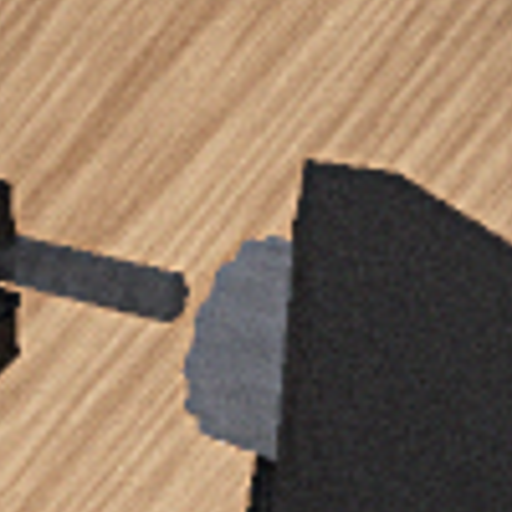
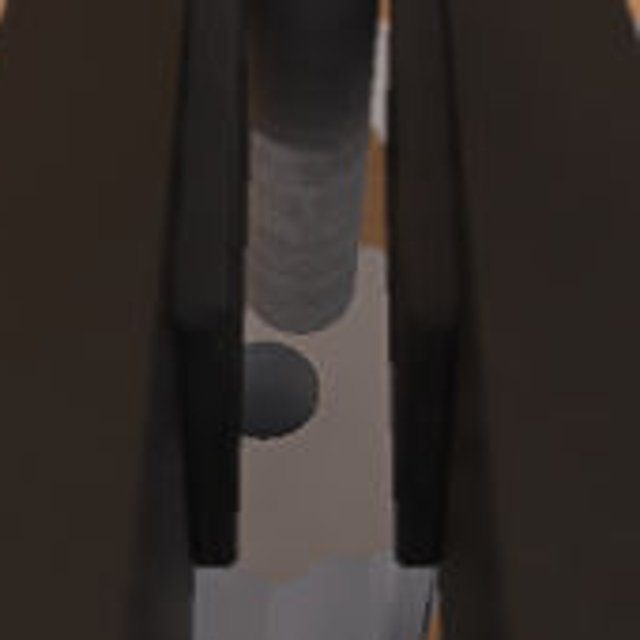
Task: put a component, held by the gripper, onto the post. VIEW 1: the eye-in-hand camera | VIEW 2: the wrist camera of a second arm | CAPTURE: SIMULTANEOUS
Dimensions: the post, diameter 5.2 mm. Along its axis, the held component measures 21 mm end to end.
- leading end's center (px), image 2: (264, 389)
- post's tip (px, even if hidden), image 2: (298, 288)
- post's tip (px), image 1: (179, 299)
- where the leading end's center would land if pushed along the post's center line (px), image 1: (171, 319)
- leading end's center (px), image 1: (241, 336)
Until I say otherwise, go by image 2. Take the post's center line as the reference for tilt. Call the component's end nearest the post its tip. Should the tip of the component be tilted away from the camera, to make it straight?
No
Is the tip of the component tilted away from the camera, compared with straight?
Yes
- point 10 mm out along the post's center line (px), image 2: (294, 379)
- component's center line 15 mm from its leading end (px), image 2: (256, 540)
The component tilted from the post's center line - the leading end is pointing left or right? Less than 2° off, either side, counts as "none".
none
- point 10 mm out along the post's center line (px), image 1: (275, 321)
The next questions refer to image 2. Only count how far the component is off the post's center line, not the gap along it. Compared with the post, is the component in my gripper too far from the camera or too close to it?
It's too close to the camera.
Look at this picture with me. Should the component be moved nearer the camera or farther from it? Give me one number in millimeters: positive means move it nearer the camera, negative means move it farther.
-1.7 mm
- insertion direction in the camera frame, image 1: [-0.91, -0.14, 0.38]
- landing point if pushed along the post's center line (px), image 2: (265, 321)
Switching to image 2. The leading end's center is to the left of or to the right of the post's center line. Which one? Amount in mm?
1.4 mm left
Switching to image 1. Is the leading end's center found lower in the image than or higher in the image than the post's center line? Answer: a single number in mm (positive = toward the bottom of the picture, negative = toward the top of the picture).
+2.1
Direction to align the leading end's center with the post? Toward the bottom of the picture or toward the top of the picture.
up
